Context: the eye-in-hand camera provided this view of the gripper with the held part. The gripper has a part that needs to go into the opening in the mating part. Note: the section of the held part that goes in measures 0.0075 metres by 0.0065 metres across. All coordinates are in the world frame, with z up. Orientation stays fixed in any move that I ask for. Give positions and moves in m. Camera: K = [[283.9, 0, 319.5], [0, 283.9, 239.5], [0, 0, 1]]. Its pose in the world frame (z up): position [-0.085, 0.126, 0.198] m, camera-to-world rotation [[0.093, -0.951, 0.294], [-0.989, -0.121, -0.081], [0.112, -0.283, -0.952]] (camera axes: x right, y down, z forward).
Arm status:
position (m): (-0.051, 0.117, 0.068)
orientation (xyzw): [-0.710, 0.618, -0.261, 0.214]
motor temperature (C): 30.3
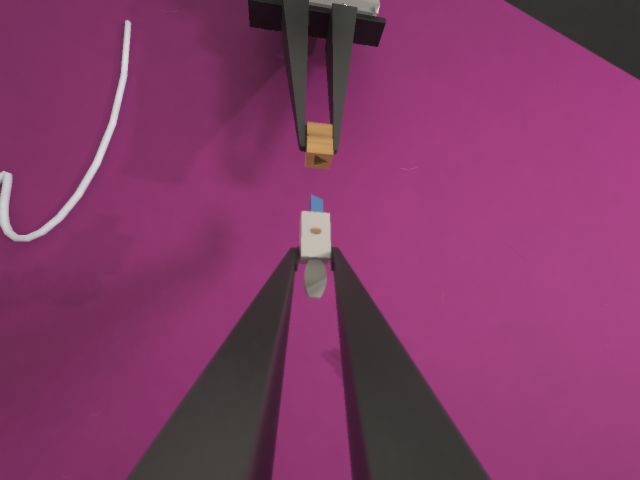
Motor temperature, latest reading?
30.3 C
